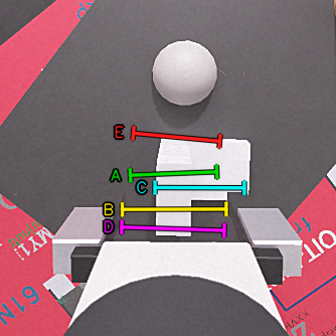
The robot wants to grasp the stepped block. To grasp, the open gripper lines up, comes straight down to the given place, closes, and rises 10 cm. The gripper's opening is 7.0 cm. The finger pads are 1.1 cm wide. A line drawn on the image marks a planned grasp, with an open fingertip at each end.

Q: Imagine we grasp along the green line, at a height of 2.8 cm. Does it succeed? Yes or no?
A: Yes
